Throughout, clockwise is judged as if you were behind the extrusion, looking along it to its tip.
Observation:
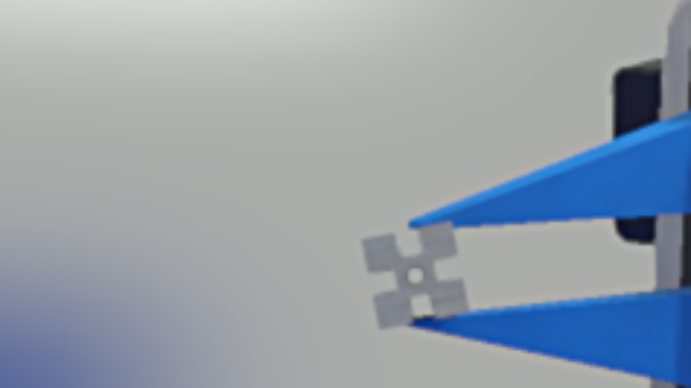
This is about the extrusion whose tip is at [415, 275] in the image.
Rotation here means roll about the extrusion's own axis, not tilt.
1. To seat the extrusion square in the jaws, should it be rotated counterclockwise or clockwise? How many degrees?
14° counterclockwise
